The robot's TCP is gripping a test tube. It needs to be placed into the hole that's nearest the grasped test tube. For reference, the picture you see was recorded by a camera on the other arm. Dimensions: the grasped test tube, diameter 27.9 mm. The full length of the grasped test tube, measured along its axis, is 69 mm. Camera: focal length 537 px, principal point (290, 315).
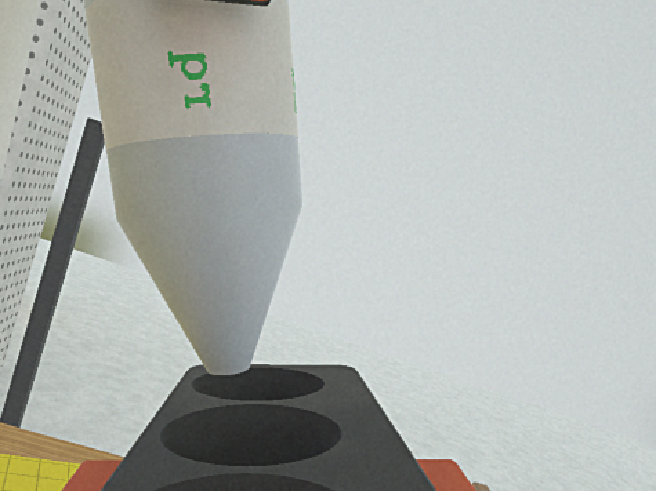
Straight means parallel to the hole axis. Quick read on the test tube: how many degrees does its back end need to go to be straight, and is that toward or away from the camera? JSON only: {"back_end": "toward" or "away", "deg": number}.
{"back_end": "away", "deg": 5}
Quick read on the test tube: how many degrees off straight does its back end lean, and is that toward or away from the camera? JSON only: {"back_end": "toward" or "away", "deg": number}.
{"back_end": "toward", "deg": 5}
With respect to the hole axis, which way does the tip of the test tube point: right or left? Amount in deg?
6 degrees right
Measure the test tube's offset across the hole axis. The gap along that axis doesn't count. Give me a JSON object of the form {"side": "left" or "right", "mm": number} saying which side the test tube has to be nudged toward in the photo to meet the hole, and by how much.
{"side": "right", "mm": 3.8}
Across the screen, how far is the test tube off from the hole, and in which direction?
3.8 mm to the left
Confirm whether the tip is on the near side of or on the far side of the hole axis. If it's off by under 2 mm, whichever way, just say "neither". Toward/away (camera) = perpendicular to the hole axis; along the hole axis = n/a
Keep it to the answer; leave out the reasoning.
neither
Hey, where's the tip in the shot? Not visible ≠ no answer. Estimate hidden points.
(228, 368)
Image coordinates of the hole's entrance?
(251, 430)
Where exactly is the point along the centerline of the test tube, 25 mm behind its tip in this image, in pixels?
(211, 212)
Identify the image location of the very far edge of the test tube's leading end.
(228, 361)
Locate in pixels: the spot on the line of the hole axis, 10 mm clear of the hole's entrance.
(252, 370)
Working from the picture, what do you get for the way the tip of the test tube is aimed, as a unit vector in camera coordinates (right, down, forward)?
[0.08, 0.97, 0.22]
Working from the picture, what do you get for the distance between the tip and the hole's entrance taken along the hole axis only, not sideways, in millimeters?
10.2
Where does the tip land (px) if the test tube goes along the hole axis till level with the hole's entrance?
(229, 428)
